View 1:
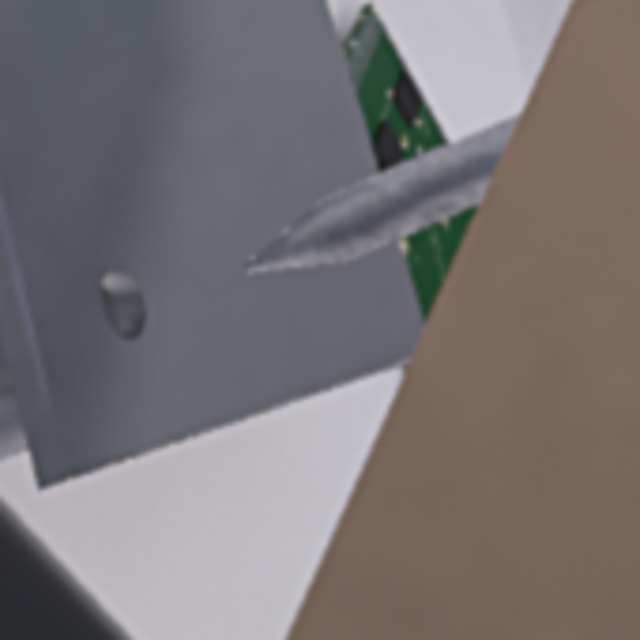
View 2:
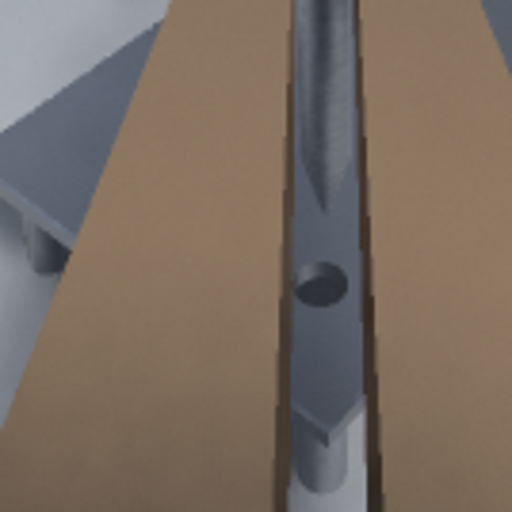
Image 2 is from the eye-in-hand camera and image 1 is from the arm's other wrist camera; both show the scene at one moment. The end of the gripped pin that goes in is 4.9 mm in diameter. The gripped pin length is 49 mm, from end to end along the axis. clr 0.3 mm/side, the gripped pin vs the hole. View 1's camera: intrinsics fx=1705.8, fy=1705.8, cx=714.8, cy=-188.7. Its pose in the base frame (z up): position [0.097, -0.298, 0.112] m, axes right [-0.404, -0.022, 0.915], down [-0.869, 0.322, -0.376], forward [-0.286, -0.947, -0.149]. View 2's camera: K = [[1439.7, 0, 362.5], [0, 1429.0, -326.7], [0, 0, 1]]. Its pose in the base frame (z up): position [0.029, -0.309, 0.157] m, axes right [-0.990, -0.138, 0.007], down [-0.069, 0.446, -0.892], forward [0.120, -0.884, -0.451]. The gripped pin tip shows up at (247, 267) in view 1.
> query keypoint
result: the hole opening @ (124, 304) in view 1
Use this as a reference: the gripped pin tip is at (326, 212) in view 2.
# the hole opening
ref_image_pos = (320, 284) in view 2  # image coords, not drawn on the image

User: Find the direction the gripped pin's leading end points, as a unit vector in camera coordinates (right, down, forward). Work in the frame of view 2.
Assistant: [-0.01, 0.92, 0.39]
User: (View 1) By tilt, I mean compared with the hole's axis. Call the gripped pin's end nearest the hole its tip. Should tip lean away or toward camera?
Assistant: away
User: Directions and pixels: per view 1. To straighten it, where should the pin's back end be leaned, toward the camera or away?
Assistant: It should be leaned toward the camera.
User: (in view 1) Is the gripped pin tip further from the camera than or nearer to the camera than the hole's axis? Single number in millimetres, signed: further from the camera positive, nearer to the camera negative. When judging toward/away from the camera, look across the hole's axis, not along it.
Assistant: 0.0
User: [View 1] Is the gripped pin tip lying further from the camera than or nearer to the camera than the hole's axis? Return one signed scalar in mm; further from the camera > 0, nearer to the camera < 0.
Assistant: 0.0
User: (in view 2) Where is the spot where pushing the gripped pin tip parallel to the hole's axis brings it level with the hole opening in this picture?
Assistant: (326, 287)
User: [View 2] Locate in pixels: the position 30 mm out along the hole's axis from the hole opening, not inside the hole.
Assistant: (318, 53)
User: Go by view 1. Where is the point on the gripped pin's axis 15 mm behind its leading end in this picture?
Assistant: (426, 189)
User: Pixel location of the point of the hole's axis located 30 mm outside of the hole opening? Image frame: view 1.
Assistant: (477, 168)
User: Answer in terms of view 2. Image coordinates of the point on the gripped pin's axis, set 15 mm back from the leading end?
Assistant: (325, 86)
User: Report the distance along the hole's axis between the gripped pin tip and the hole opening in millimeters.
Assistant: 10.5 mm
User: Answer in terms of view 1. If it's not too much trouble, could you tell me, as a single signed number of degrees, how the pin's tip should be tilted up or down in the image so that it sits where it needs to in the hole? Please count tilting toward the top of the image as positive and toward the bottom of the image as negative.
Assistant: +2°
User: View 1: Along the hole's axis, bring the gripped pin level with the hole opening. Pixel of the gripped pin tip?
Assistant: (127, 314)
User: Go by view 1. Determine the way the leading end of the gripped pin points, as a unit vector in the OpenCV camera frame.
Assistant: [-0.91, 0.41, 0.08]
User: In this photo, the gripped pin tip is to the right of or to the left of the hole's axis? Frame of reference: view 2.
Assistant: Right
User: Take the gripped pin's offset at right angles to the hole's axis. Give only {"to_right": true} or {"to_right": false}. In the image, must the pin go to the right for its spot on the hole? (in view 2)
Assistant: {"to_right": false}
